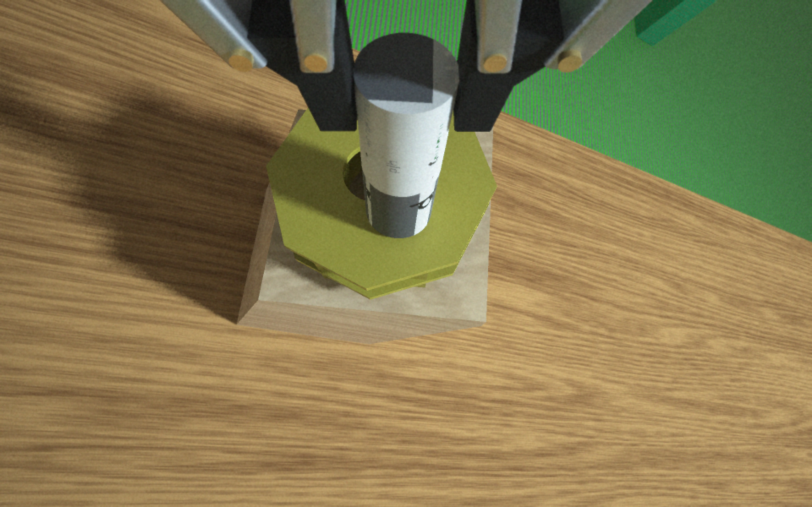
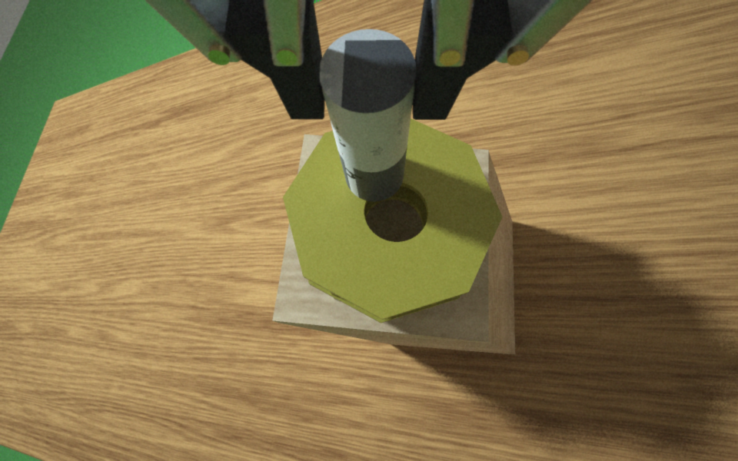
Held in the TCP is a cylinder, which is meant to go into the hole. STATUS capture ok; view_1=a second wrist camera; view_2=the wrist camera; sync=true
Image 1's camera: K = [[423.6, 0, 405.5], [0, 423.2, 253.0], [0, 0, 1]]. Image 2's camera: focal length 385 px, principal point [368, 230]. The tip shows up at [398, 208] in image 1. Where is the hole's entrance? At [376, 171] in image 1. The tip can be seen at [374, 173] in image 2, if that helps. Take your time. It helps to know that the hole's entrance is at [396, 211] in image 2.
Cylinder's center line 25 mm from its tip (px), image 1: [400, 173]
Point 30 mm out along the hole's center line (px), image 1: [370, 128]
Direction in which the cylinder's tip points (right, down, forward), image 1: [-0.04, 0.38, 0.93]
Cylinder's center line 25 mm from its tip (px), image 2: [372, 147]
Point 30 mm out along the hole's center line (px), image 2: [401, 180]
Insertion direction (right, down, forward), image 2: [0.00, 0.31, 0.95]
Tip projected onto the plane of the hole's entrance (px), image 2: [374, 174]
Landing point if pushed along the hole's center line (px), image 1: [398, 209]
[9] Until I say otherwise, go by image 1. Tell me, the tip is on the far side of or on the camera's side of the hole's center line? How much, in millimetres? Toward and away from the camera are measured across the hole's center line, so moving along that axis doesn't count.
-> 18 mm to the camera's side
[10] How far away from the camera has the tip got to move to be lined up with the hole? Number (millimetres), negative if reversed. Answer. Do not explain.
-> 18
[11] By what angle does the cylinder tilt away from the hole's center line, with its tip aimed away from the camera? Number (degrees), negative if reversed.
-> -3.6
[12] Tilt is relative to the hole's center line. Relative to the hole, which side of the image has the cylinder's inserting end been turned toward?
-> Left
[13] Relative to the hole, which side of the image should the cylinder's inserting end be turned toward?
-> Right
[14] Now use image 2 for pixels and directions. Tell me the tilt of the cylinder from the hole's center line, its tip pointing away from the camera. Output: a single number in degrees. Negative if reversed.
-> 4.1
